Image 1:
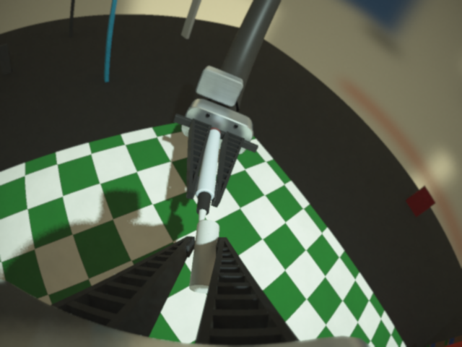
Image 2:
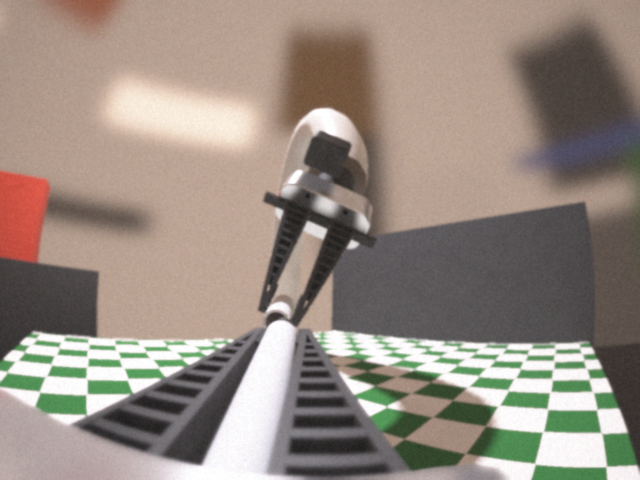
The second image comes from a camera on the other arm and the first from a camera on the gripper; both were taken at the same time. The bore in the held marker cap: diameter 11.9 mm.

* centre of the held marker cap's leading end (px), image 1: (208, 226)
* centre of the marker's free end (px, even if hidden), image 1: (201, 223)
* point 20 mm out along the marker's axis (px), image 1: (198, 248)
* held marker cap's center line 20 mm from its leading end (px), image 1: (205, 251)
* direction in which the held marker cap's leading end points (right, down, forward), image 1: [0.01, -0.65, 0.76]
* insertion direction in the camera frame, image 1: [0.01, -0.65, 0.76]
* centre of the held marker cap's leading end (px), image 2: (276, 322)
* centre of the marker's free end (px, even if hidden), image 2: (285, 320)
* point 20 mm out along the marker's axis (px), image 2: (288, 312)
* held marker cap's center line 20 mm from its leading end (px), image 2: (279, 313)
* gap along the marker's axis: 0 mm
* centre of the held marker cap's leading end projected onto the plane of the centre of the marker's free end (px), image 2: (276, 322)
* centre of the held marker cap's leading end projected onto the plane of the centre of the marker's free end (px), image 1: (208, 226)
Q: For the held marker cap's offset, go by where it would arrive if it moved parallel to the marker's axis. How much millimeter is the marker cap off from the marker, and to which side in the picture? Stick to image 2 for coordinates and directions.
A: 5 mm to the left
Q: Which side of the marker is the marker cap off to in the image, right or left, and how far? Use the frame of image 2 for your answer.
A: Left, 5 mm
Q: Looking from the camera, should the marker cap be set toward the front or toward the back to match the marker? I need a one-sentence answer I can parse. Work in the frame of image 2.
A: It should be set toward the front.
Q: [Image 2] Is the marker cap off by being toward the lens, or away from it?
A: Away from the lens, 3 mm.
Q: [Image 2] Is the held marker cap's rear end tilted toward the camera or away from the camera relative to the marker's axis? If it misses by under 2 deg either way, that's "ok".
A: ok
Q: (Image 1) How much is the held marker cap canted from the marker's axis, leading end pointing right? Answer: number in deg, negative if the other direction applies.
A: 0
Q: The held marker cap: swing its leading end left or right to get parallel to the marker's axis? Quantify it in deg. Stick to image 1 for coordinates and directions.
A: 0 deg
